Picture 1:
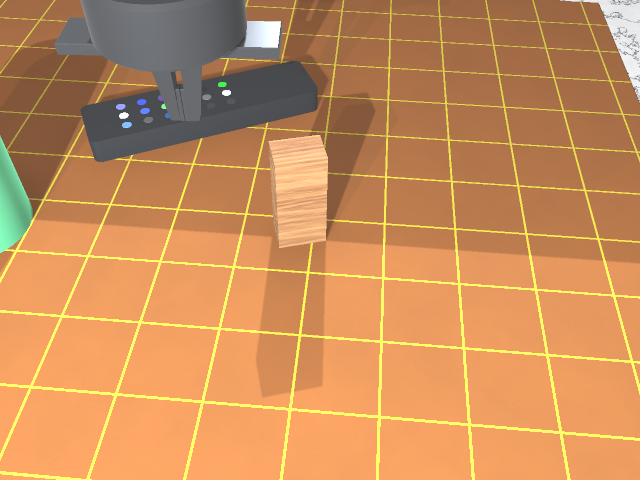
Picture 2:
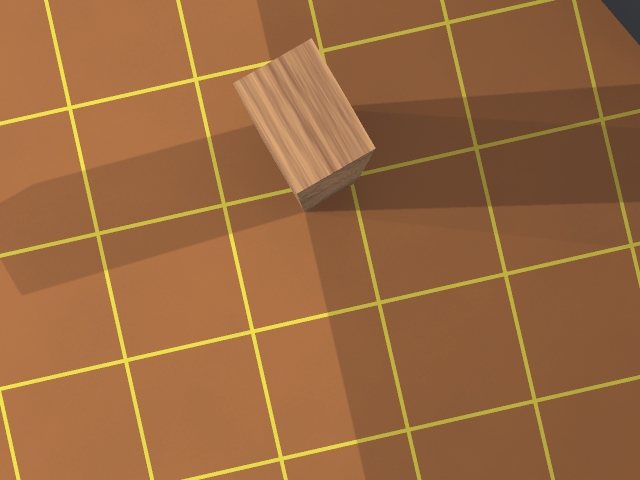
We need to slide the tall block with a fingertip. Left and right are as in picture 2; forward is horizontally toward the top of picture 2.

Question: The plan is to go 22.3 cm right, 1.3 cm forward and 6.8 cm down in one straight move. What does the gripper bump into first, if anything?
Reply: Nothing
